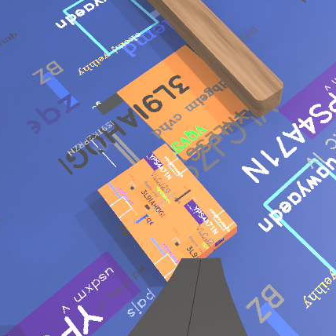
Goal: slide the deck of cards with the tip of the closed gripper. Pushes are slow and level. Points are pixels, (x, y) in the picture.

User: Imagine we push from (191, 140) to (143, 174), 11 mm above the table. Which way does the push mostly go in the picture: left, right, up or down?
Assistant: left

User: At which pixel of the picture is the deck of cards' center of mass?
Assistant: (167, 211)

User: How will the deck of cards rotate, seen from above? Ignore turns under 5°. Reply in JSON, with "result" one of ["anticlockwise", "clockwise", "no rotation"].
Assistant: {"result": "anticlockwise"}
